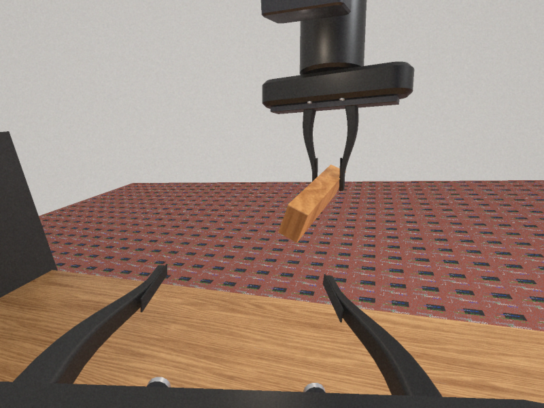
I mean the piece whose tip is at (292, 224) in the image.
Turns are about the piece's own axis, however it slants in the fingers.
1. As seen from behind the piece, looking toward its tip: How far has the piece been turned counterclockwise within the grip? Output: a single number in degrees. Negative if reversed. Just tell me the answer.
+25
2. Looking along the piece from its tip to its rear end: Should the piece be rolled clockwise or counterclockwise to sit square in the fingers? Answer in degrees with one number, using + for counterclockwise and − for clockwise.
+25
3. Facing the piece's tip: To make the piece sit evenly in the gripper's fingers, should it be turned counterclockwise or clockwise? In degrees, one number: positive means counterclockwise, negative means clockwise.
+25
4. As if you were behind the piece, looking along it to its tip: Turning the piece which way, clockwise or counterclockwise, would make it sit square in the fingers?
Clockwise
